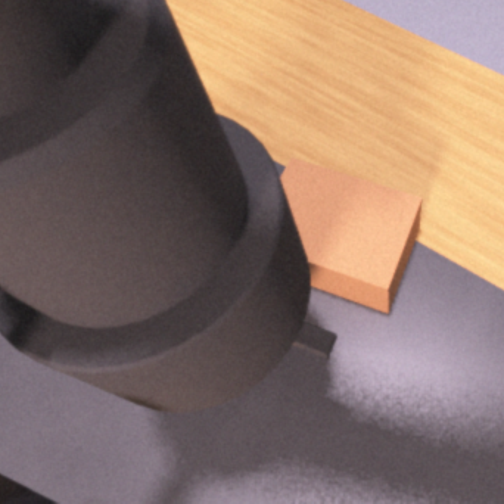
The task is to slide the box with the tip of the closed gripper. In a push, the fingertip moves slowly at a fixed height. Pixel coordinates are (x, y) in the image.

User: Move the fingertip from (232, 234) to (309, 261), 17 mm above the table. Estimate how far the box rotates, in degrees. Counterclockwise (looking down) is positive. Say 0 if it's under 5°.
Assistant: 19
